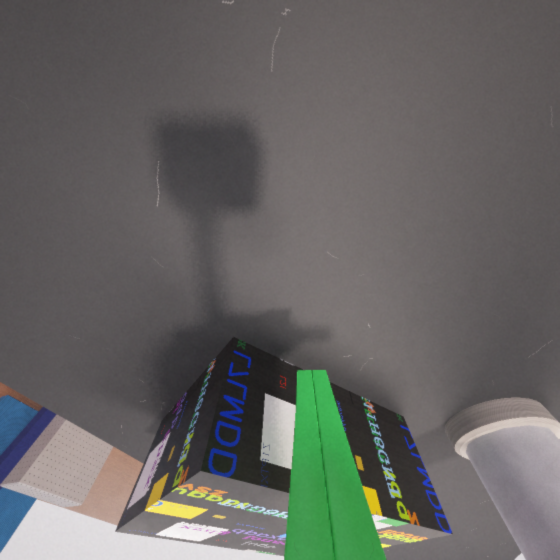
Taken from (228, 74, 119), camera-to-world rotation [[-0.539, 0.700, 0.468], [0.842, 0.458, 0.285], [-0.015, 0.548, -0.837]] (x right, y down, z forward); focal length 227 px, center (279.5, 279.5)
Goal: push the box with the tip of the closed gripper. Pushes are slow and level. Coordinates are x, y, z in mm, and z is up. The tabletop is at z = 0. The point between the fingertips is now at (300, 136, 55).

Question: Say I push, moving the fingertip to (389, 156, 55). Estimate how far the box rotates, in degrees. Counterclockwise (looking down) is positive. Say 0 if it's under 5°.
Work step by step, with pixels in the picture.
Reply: The push goes from (310, 375) to (254, 452).
In the picture, it goes mostly down.
The center of mass is at (279, 466). Projected to the push's height, it's at (278, 488).
The push's line passes left of the center of mass.
Pushing down, left of the center of mass, turns it counterclockwise.
Answer: 12

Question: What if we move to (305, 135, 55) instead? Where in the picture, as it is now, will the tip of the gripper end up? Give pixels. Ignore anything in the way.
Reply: (301, 379)
